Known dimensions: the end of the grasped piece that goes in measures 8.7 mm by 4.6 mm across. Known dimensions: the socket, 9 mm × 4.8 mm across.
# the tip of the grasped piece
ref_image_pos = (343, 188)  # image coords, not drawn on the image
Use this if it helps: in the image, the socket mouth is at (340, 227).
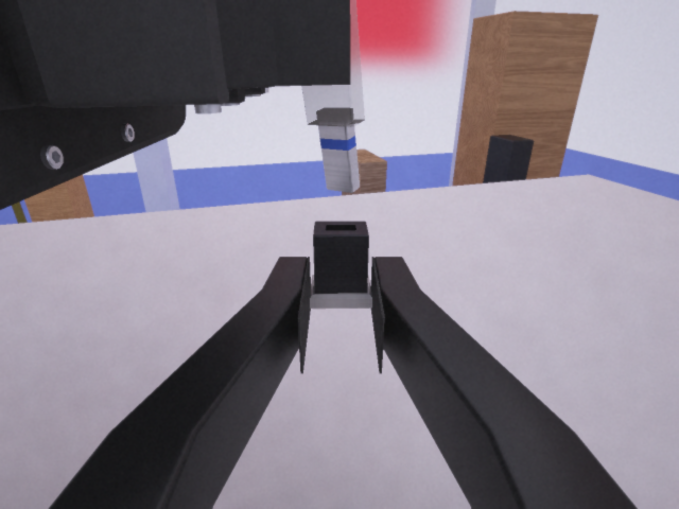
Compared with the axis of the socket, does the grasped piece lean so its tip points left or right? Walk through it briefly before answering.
Tip at (343, 188)
20 mm back along its center line: (334, 114)
If it were straight, that would be at (343, 111)
The difference has a component of 8.6 px left
At about 3.96 px/mm, that's 8.6 / 3.96 = 2.2 mm
Its rear end leans asin(2.2 / 20) = 6° that way, so its tip points right
Answer: right
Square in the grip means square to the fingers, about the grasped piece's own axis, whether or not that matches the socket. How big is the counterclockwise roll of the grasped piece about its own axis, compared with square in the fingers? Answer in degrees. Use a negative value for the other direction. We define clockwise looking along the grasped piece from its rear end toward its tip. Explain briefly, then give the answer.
Across its tip, its midline runs from (330, 186) to (356, 189)
Square in the fingers, that would run from (328, 189) to (358, 186)
So it's rolled about 32° clockwise
Answer: -32
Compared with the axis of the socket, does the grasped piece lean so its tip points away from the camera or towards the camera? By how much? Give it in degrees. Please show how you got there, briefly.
If it were straight, the grasped piece would be seen about 74° from end-on
It's seen about 67° from end-on
Its rear end leans 74 - 67 = 7° towards the camera, so its tip points away from the camera
Answer: 7° away
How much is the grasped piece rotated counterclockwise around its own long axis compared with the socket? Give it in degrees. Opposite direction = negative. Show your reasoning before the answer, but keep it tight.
Across its tip, its midline runs from (330, 186) to (356, 189)
Matched to the socket, that would run from (328, 189) to (358, 186)
So it's rolled about 32° clockwise
Answer: -32
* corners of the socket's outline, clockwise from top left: (325, 224), (355, 224), (356, 230), (325, 230)
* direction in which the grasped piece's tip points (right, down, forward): [0.11, 0.84, 0.54]
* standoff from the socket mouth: 12.4 mm
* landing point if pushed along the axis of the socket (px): (343, 229)
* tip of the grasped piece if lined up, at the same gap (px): (340, 186)
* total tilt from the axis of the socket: 9°
